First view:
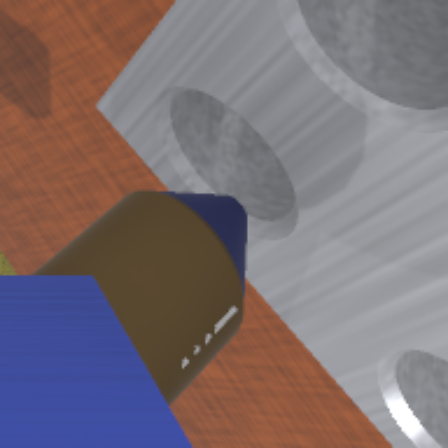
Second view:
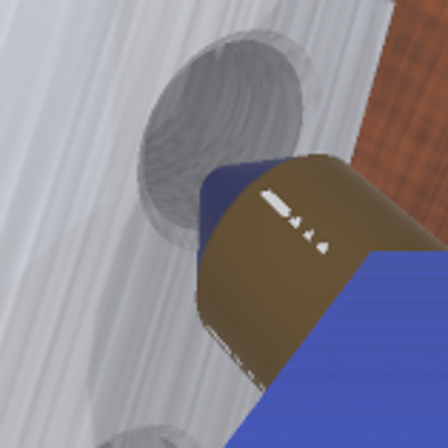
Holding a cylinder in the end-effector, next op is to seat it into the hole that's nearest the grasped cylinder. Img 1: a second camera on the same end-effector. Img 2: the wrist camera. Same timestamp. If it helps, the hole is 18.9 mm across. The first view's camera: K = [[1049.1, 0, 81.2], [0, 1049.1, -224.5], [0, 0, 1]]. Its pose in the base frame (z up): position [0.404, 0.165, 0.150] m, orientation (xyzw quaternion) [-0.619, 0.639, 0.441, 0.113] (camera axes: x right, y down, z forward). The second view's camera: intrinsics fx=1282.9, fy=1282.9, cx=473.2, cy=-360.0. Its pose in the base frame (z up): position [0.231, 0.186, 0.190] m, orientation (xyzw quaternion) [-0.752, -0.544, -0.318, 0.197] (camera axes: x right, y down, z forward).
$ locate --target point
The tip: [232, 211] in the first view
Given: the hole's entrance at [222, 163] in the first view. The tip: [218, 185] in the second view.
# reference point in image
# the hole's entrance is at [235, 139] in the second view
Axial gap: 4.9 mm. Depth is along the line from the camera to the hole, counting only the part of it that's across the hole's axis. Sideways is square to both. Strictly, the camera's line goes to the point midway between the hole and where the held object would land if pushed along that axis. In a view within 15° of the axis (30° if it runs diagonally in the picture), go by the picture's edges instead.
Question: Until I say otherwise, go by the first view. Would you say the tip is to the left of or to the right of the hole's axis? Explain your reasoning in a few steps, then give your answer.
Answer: Tip at [232, 211], hole at [222, 163]
Gap along the axis ≈ 4.9 mm
Pushed straight in, it lands at [257, 183]
Its miss has a component of 40.0 px to the right
Scale that way ≈ 8.89 px/mm
Offset = 40.0 / 8.89 = 4.5 mm
Final answer: right
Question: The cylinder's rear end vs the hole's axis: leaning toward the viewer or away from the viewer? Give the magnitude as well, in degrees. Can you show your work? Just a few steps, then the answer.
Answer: Tip at [232, 211]
10 mm back along its center line: [179, 262]
If it were straight, that would be at [177, 272]
The difference has a component of 6.5 px toward the viewer
At about 3.82 px/mm, that's 6.5 / 3.82 = 1.7 mm
Its rear end leans asin(1.7 / 10) = 10° that way, so its tip points away from the viewer
Final answer: 10° toward
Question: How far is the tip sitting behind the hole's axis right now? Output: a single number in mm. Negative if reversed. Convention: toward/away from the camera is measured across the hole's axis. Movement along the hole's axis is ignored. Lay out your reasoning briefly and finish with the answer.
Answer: The first view: tip at [232, 211], hole at [222, 163]
The second view: tip at [218, 185], hole at [235, 139]
Let g be the gap along the axis, d the offset away from the first view's camera, and s the offset to the right in the first view
s ≈ 4.5 mm
In the first view it looks 2.9 mm out along the axis: 0.87 g + 0.48 d - 0.01 s = 2.9
In the second view it looks 4.2 mm across the axis (down is positive): -0.93 d + 0.38 s = 4.2
Solving: g = 4.9 mm, d = -2.7 mm
Final answer: -2.7
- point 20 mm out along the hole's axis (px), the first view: [111, 279]
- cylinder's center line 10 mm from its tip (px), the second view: [278, 244]
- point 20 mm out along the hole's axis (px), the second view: [360, 213]
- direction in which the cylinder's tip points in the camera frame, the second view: [-0.68, -0.23, 0.70]
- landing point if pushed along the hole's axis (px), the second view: [191, 167]
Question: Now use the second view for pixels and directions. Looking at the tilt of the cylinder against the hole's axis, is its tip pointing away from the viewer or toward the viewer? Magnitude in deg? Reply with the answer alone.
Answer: 7° toward
